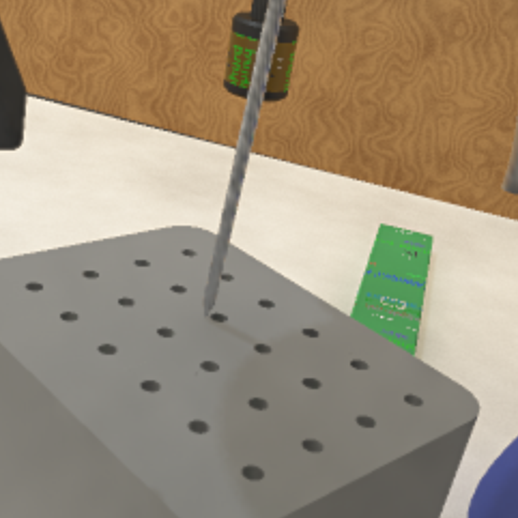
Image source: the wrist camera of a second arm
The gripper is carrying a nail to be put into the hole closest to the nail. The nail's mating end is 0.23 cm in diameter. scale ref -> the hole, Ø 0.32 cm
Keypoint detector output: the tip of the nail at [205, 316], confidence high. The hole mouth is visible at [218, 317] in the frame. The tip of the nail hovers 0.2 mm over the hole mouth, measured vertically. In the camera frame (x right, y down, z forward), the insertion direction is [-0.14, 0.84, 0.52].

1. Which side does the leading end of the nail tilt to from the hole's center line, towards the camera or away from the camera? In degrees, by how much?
Away, 9°
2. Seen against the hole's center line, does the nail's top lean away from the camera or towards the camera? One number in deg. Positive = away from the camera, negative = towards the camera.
-9
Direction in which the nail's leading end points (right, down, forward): [-0.19, 0.74, 0.65]
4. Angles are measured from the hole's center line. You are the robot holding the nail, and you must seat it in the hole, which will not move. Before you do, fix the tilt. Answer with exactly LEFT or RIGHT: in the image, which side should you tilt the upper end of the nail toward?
LEFT
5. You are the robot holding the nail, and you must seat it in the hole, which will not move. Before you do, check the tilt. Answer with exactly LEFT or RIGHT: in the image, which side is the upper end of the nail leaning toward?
RIGHT
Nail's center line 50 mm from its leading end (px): [267, 43]
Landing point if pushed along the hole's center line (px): [205, 317]
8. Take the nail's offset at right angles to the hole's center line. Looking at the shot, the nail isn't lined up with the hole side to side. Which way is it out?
Left
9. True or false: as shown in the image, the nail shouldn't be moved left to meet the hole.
True
